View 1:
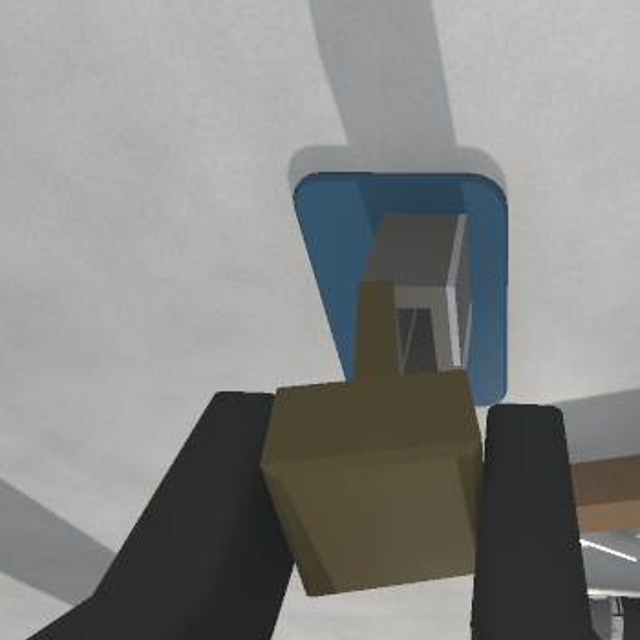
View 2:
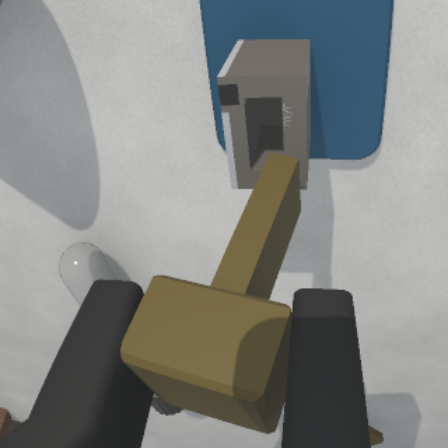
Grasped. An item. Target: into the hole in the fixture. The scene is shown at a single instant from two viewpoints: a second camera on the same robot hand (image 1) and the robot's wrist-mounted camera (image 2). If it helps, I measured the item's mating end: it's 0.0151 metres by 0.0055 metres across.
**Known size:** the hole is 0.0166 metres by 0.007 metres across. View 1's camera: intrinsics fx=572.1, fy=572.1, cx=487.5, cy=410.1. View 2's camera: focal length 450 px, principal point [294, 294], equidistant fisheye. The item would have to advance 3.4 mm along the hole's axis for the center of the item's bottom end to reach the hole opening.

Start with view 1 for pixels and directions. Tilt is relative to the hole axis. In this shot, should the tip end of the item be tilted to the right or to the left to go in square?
It should be tilted to the right.
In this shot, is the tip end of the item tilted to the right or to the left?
It's tilted to the left.
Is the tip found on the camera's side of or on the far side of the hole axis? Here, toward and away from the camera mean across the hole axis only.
camera's side
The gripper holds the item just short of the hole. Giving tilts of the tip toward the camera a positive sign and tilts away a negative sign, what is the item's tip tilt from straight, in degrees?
-14.1°
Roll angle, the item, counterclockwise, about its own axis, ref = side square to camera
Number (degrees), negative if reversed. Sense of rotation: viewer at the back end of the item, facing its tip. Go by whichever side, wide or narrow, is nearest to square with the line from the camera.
5.8
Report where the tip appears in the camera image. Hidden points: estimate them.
[381, 320]
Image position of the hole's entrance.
[415, 343]
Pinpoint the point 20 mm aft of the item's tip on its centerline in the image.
[383, 389]
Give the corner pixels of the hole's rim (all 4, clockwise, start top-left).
[389, 307], [430, 308], [438, 376], [402, 375]
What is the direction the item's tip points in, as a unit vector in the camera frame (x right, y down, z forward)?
[-0.16, -0.61, 0.78]
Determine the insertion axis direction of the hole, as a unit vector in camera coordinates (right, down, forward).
[0.06, -0.75, 0.65]
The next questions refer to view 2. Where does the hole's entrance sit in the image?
[265, 136]
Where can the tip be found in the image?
[287, 180]
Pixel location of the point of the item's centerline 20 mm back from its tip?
[255, 261]
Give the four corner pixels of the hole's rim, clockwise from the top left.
[243, 98], [281, 97], [284, 171], [250, 171]
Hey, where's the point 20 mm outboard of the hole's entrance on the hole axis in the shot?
[251, 197]
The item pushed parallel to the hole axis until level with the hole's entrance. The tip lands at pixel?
[288, 171]
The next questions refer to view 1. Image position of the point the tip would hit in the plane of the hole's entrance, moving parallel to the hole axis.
[384, 307]
